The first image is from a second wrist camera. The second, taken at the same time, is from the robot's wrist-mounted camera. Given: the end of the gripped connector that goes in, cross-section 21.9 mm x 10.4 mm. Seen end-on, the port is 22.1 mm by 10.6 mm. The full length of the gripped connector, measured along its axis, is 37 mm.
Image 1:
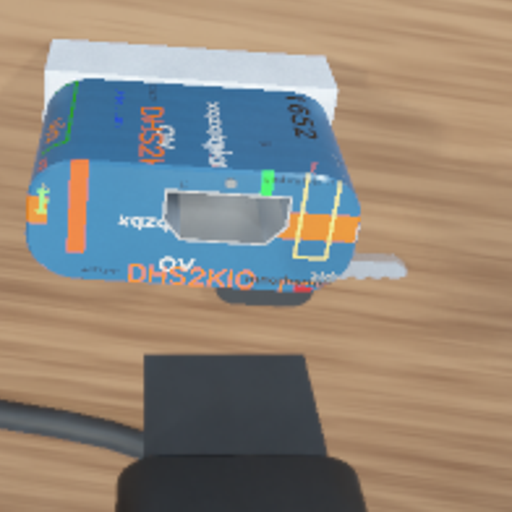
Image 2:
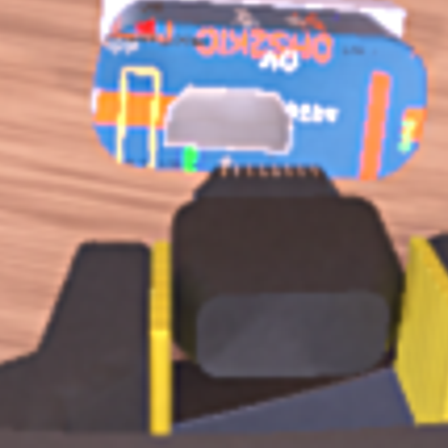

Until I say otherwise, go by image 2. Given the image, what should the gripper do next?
Swing the gripped connector's rear end 4° towards the camera, pivoting on its tip. Turn it 4° clockwise, as seen from its rear end. Move the gripped connector 2.9 mm left and 2.9 mm towards the camera. Then slide it straight in.
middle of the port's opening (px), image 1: (225, 218)
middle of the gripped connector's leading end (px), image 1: (222, 382)
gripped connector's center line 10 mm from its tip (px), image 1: (231, 456)
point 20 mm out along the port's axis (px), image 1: (238, 317)
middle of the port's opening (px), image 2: (229, 119)
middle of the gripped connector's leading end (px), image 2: (266, 196)
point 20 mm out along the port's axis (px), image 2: (237, 157)
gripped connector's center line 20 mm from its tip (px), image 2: (279, 263)
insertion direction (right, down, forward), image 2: [0.00, -0.17, 0.99]
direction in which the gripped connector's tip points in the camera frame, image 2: [0.01, -0.23, 0.97]
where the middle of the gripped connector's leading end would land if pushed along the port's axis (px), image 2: (249, 130)
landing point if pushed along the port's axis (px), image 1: (206, 209)
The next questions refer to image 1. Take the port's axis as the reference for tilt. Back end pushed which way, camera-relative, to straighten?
Away from the camera.
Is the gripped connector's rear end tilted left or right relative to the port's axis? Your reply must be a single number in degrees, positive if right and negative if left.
1
